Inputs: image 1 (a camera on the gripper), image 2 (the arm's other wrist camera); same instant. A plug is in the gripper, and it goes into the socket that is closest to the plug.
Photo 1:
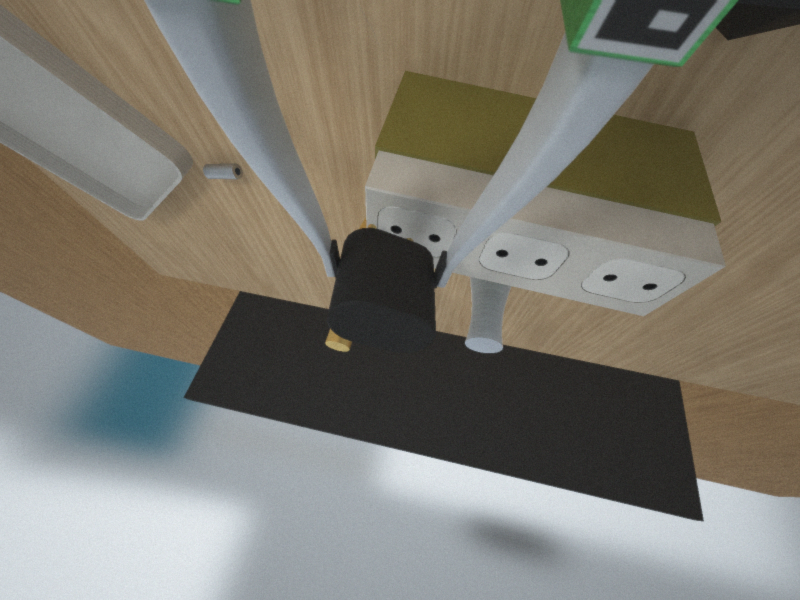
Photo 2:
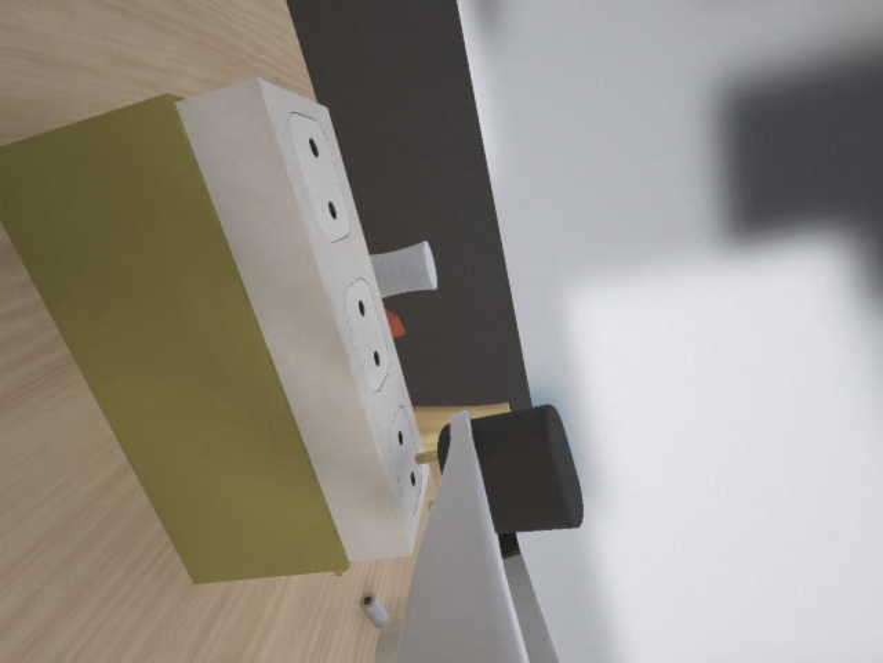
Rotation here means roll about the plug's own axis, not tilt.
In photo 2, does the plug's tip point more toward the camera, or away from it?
away

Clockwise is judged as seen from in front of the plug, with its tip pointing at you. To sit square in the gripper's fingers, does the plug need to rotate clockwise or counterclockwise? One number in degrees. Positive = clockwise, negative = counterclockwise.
17.7
